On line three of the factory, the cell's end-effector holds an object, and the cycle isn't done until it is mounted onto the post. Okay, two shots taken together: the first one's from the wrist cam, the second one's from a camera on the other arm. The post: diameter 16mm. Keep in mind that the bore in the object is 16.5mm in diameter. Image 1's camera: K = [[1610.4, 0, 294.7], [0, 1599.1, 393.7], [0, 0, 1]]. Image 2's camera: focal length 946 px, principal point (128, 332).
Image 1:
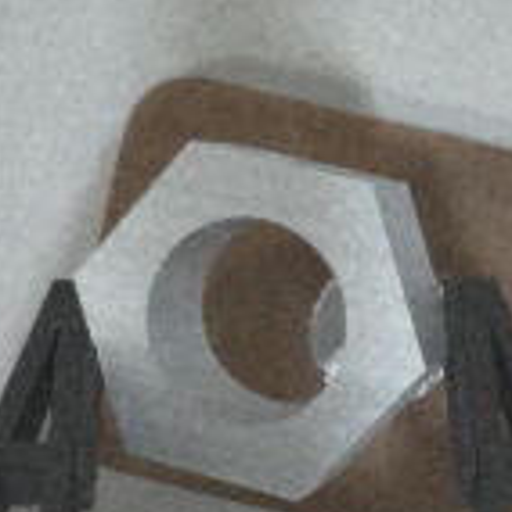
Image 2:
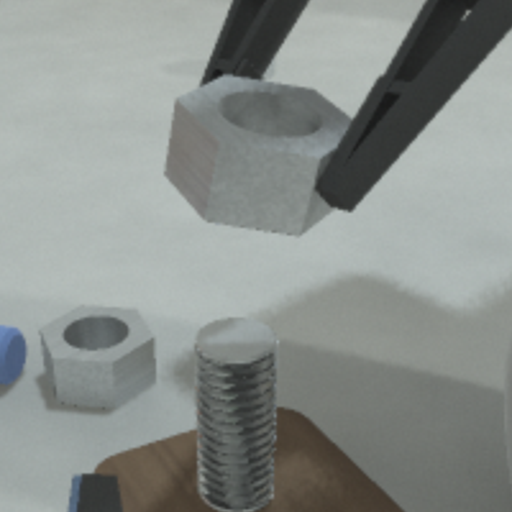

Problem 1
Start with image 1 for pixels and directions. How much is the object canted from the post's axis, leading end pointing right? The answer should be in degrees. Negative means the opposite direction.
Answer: +11
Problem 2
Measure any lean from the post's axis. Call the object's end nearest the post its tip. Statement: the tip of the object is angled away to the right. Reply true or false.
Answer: true
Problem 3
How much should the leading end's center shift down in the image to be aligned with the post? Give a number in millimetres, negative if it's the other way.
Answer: +3
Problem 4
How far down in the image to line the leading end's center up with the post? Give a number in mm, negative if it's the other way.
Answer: +3
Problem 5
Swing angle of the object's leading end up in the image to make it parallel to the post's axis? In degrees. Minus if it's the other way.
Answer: -4
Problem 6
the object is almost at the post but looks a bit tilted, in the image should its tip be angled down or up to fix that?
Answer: its tip should be angled down.
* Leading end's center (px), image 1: (291, 309)
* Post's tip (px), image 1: (382, 332)
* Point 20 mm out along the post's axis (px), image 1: (375, 336)
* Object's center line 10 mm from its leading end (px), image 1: (258, 318)
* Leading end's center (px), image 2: (252, 190)
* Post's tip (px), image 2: (235, 337)
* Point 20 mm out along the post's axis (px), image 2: (235, 240)
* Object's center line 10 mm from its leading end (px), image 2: (265, 134)
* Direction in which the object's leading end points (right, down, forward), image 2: [-0.11, 0.79, 0.60]
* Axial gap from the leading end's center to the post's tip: 32 mm
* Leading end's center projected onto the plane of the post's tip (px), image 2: (251, 356)
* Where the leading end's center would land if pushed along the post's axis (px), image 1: (318, 309)
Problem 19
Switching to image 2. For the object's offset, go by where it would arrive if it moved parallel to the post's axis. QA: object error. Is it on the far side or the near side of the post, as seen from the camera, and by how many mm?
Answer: Near side, 7 mm
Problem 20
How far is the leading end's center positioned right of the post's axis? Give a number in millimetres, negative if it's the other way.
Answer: +3
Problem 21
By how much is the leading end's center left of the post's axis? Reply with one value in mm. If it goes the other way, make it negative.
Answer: -3
